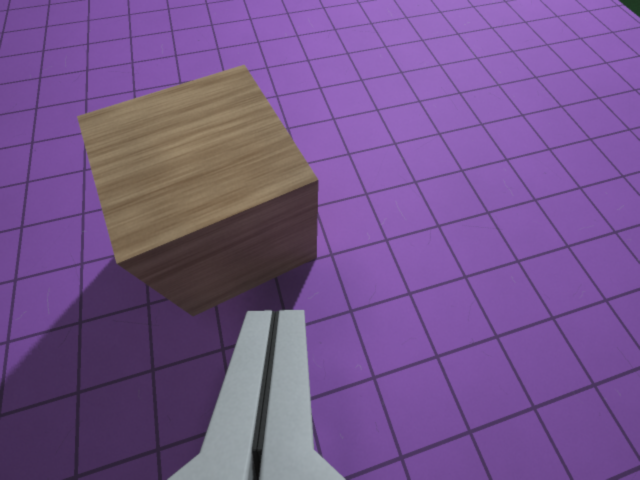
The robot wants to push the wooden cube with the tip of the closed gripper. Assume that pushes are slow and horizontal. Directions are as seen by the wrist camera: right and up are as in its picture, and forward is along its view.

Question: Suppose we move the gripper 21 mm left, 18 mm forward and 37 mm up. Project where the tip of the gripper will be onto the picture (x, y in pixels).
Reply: [222, 213]

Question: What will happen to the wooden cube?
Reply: It slides along with almost no turn.
